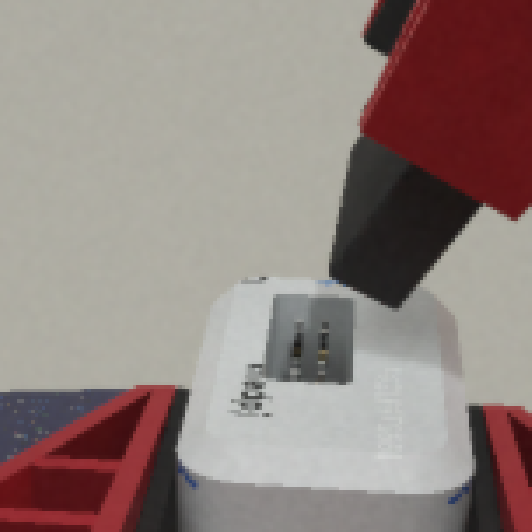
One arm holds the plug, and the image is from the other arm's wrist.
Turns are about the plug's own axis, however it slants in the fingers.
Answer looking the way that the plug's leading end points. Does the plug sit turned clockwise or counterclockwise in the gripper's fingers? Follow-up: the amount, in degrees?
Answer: Counterclockwise, 5°
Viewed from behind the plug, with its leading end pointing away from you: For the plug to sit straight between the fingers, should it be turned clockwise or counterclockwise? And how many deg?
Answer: Clockwise, 5°
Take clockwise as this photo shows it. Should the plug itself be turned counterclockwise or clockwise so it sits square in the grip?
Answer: Clockwise
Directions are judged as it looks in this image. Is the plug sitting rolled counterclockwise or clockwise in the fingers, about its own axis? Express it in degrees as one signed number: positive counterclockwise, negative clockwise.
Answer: 5
